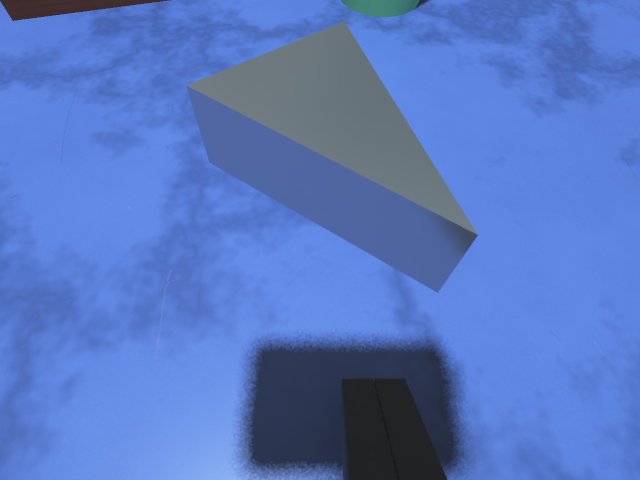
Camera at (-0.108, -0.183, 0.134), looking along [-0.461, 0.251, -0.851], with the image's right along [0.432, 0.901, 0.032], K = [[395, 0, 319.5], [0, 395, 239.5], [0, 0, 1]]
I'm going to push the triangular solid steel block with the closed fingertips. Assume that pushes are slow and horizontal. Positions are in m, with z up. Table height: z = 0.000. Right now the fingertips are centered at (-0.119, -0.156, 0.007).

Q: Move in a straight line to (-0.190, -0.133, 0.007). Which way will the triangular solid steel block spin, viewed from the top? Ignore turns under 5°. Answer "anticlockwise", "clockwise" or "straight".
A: anticlockwise

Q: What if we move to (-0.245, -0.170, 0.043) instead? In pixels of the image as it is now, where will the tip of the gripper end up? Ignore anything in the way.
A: (182, 65)

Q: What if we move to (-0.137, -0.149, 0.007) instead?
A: (363, 334)
